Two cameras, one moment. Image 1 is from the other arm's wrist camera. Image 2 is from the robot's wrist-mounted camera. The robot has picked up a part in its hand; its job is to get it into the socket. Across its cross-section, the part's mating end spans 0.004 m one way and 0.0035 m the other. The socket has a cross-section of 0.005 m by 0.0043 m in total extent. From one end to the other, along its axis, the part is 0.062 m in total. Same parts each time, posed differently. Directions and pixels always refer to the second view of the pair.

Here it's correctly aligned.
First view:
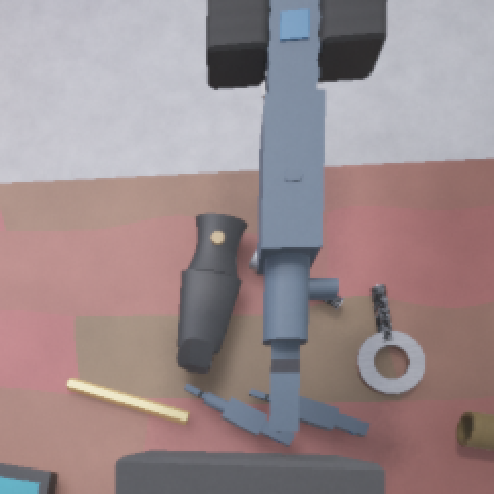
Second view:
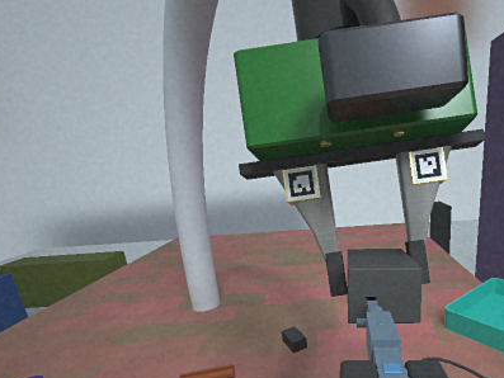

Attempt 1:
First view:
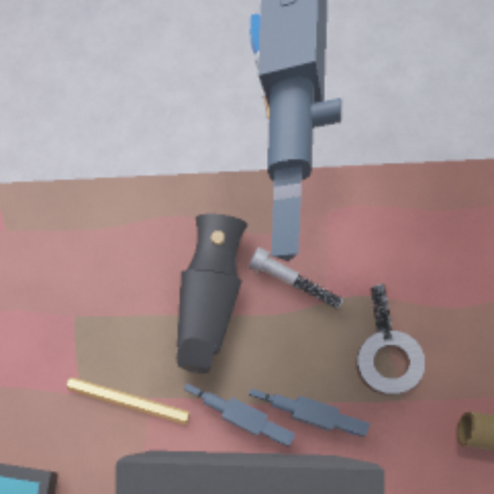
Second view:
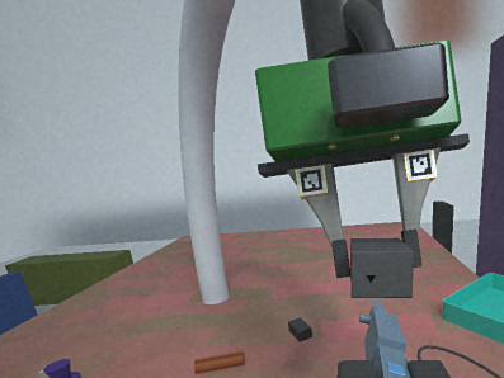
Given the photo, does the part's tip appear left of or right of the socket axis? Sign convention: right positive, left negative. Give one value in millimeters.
-0.8

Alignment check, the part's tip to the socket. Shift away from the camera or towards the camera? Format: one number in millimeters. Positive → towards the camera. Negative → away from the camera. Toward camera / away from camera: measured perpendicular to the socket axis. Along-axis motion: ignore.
2.5
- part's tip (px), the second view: [375, 303]
